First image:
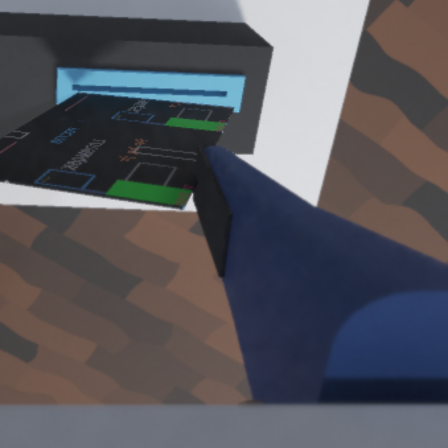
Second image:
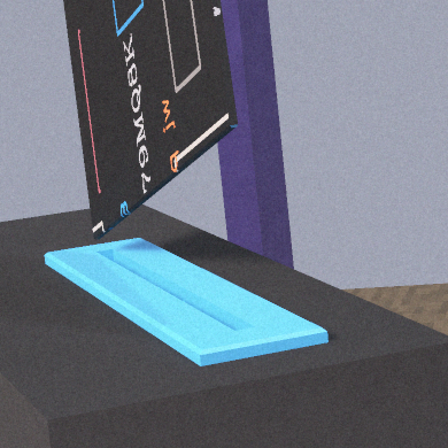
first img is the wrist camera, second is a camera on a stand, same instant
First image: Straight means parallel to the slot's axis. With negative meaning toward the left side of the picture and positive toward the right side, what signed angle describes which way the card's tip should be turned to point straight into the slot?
-17°

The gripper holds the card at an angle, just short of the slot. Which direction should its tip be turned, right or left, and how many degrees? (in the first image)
Left, 17 degrees

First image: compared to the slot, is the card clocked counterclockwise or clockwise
counterclockwise

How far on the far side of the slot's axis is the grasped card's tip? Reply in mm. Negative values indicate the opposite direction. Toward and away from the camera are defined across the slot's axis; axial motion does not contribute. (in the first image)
-0.2

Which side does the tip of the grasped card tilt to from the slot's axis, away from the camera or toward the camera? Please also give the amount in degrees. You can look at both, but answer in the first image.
Away, 12 degrees

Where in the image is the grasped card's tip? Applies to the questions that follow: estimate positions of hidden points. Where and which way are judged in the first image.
(153, 100)

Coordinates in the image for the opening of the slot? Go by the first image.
(149, 90)

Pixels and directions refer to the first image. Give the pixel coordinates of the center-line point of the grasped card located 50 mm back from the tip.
(108, 141)

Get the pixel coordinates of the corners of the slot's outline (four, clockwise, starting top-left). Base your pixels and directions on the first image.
(72, 84), (227, 91), (226, 97), (72, 90)

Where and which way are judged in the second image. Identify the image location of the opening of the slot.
(166, 284)

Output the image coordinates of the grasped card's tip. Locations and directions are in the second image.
(157, 190)

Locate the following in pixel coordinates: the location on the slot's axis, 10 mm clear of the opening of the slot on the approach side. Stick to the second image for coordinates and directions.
(156, 199)

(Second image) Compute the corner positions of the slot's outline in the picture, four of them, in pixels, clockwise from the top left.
(96, 251), (112, 249), (255, 326), (234, 330)

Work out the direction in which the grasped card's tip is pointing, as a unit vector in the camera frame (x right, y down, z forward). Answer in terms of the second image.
[0.15, 0.98, -0.14]

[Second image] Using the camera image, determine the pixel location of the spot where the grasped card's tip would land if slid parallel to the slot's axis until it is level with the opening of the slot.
(168, 284)

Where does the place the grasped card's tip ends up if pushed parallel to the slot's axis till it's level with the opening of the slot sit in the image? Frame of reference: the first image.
(150, 90)
